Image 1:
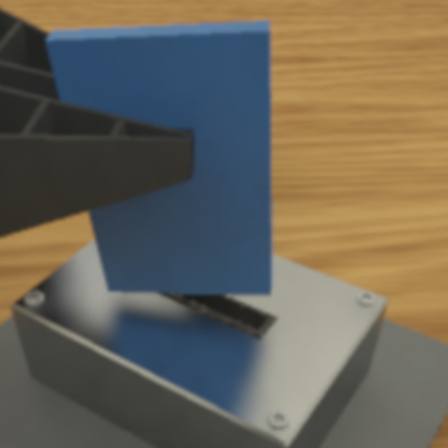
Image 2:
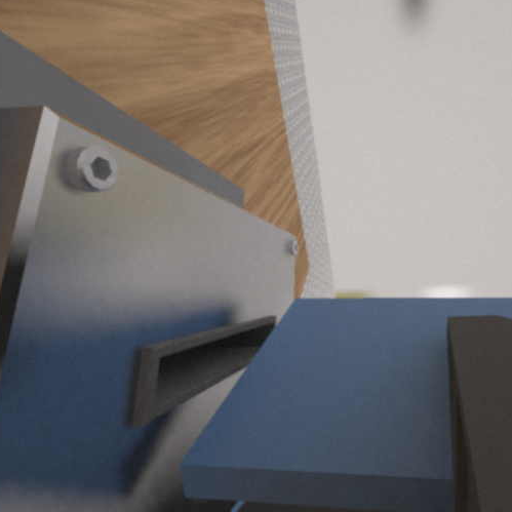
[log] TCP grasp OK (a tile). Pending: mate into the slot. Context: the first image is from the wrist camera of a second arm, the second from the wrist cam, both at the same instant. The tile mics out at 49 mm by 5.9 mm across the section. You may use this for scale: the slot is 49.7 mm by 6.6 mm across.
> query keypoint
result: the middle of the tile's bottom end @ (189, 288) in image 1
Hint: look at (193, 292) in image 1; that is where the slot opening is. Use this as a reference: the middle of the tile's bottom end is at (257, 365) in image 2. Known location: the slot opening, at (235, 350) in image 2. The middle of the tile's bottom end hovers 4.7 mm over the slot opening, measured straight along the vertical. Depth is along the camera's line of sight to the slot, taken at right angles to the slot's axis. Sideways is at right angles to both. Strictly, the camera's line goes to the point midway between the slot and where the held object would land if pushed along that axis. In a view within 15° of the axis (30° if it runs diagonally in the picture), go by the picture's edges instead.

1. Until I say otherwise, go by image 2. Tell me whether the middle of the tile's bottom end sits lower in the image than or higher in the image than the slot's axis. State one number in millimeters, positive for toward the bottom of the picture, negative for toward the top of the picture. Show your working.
Leading end at (257, 365), slot at (235, 350)
Gap along the axis ≈ 4.7 mm
Pushed straight in, it lands at (236, 366)
Its miss has a component of 16.3 px toward the bottom of the picture
Scale that way ≈ 5.13 px/mm
Offset = 16.3 / 5.13 = 3.2 mm
So: 3.2
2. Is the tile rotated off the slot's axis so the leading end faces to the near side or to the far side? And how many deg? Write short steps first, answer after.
If it were straight, the tile would be seen about 69° from end-on
It's seen about 66° from end-on
Its back end leans 69 - 66 = 3° to the near side, so its leading end points to the far side
So: 3° to the far side
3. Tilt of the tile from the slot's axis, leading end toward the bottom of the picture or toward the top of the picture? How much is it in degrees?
3° up
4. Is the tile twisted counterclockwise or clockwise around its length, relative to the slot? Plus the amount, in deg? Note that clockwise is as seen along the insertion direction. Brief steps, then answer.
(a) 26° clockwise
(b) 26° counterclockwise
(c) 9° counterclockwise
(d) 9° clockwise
Across its leading end, its midline runs from (256, 353) to (259, 377)
Matched to the slot, that would run from (258, 350) to (256, 380)
So it's rolled about 26° counterclockwise
So: b
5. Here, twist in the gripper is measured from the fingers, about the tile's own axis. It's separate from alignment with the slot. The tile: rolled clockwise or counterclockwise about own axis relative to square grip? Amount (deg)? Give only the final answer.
0°
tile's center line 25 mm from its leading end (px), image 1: (180, 216)
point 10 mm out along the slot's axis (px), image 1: (193, 267)
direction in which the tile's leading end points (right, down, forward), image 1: [0.09, 0.69, 0.72]
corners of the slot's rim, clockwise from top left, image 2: (160, 357), (274, 321), (273, 346), (154, 407)
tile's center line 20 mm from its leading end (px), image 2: (348, 367)
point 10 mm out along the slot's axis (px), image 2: (281, 348)
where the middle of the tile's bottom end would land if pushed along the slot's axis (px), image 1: (189, 299)
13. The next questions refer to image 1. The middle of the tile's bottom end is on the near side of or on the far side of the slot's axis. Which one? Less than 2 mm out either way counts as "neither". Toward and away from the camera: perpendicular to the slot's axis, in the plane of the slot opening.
near side
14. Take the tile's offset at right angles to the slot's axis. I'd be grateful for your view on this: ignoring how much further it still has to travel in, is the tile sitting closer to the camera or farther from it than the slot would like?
closer
